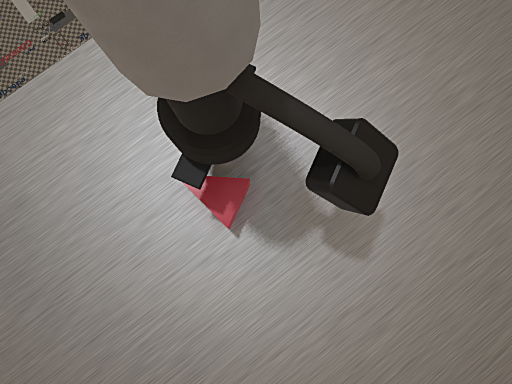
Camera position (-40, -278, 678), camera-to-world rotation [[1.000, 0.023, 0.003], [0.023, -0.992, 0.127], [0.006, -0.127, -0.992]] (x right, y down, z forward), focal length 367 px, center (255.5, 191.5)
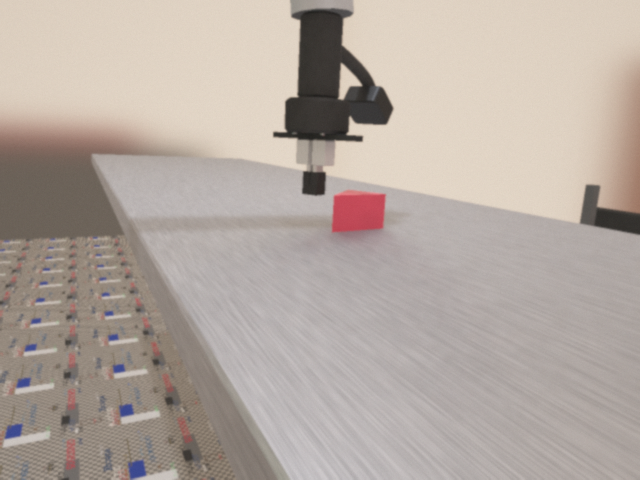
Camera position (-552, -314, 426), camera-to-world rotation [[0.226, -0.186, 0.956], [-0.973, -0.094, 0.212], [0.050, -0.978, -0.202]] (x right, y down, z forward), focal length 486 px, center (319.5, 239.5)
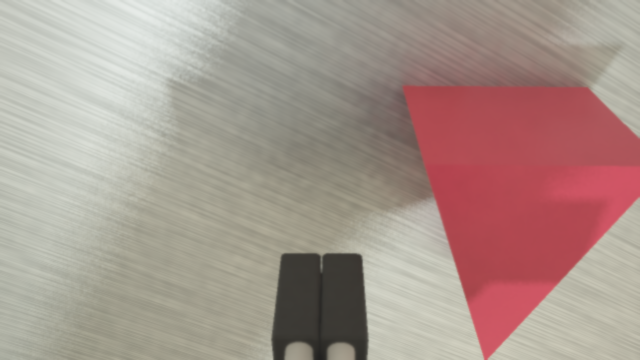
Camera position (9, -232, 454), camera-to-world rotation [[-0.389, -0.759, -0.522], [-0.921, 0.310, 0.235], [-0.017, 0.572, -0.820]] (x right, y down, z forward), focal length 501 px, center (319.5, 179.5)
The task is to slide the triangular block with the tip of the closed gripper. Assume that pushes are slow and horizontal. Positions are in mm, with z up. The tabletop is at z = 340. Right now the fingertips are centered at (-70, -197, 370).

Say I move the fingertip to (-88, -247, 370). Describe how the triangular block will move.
It slides, and turns counterclockwise by about 50° (seen from above).
